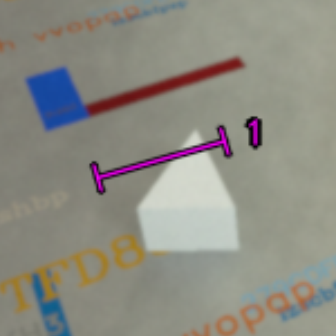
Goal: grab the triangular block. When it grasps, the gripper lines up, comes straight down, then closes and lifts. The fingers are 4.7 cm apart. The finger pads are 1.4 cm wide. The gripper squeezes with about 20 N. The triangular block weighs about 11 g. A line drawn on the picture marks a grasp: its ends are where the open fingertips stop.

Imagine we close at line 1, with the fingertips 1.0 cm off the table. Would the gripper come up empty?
No.
